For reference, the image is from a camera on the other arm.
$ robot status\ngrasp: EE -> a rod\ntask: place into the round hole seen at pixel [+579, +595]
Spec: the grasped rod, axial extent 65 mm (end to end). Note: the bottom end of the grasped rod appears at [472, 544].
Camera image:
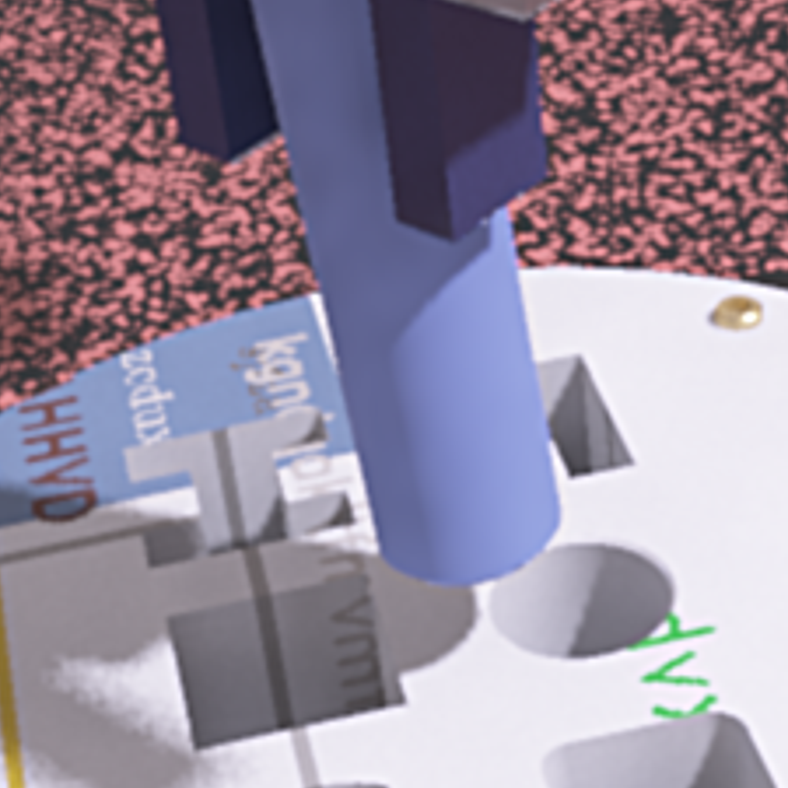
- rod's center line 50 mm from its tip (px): [367, 33]
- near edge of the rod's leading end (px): [475, 585]
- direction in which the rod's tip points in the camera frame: [0.20, 0.84, 0.51]
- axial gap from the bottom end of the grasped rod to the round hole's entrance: 10 mm
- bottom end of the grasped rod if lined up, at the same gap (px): [571, 507]
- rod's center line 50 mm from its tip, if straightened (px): [412, 43]
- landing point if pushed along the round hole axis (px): [483, 631]
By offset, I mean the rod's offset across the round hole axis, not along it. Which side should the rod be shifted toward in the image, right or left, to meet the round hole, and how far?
Right, 9 mm
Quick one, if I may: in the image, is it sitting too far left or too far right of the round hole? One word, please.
left
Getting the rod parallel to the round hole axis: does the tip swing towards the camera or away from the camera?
away
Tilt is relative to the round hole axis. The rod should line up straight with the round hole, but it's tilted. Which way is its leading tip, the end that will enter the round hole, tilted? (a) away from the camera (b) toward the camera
b
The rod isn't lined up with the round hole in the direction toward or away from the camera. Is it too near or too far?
Too near
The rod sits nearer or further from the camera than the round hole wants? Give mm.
Nearer, 4 mm.
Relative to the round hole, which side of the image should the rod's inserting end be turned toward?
Left
